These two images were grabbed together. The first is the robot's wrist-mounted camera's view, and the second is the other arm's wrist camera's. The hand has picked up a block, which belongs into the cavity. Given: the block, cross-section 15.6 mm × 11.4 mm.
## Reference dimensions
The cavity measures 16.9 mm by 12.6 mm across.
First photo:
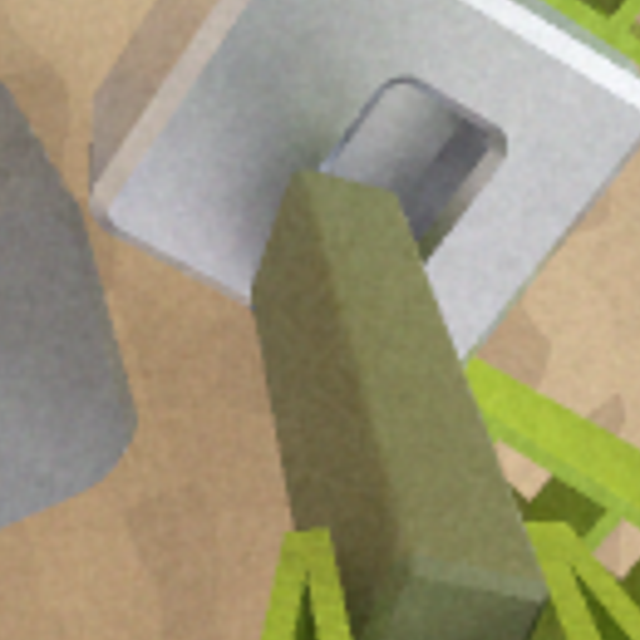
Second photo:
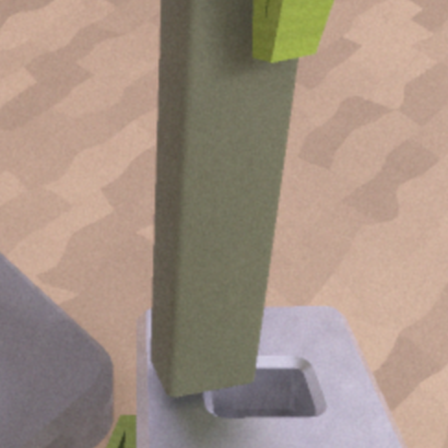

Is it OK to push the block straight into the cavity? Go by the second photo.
Not yet. Turn the block 15° clockwise, as seen from its tail end. Shift the block 1.0 cm right and 0.1 cm to the near side. Then slide it straight in.
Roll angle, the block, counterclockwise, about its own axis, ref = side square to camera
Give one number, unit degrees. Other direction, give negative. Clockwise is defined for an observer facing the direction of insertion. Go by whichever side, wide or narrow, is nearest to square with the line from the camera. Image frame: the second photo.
23
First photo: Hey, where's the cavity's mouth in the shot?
(400, 179)
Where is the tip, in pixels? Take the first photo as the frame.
(321, 243)
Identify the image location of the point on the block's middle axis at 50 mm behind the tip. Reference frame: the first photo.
(405, 542)
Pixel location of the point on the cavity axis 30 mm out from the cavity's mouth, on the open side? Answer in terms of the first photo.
(456, 334)
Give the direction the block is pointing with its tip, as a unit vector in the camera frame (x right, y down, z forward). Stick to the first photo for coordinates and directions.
[-0.06, -0.40, 0.91]
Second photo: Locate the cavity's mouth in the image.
(261, 385)
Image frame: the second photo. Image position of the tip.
(201, 373)
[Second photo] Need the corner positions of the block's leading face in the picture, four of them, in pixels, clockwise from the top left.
(155, 362), (227, 350), (248, 383), (171, 397)
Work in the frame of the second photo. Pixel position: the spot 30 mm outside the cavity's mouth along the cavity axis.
(279, 226)
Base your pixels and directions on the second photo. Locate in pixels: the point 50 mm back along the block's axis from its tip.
(225, 80)
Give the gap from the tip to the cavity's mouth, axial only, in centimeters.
0.0 cm
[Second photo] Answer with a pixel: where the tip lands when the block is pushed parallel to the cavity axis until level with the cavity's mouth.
(200, 374)
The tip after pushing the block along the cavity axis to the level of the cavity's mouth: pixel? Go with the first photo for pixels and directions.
(321, 241)
